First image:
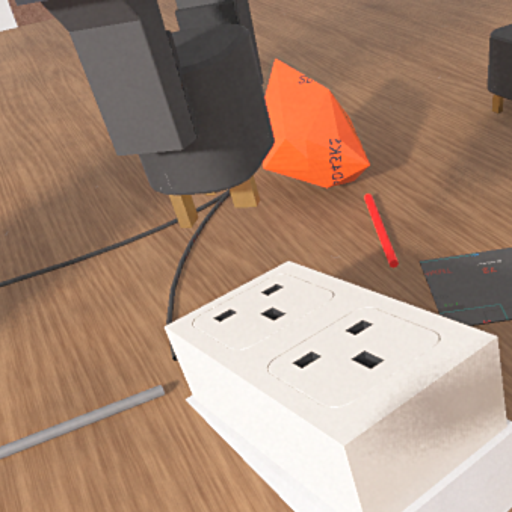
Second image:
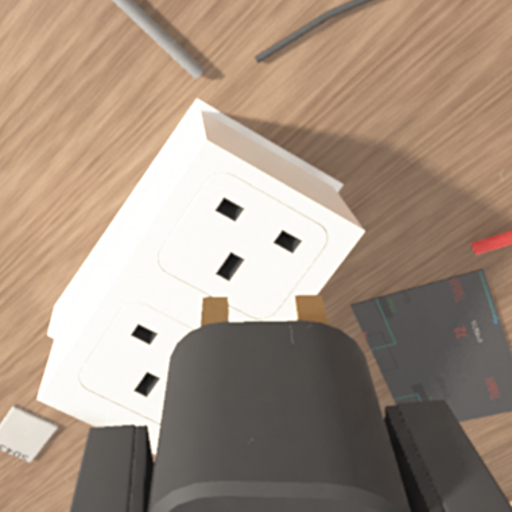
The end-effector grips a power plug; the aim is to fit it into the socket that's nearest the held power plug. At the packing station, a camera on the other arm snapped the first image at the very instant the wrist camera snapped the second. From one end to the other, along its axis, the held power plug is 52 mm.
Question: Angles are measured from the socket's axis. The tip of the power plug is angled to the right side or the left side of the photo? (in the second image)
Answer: It is angled to the right side.

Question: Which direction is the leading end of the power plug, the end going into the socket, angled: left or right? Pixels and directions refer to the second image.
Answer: right

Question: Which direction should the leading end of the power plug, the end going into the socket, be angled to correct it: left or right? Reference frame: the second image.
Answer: left

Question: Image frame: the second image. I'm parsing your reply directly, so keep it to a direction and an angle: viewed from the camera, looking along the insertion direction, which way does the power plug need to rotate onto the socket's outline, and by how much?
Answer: clockwise 37°

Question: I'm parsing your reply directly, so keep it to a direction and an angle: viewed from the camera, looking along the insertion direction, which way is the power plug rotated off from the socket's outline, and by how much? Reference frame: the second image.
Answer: counterclockwise 37°

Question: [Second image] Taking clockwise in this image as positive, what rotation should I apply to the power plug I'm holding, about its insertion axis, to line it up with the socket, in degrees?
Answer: +37°

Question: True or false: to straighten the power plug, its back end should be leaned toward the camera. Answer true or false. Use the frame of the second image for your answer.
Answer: true
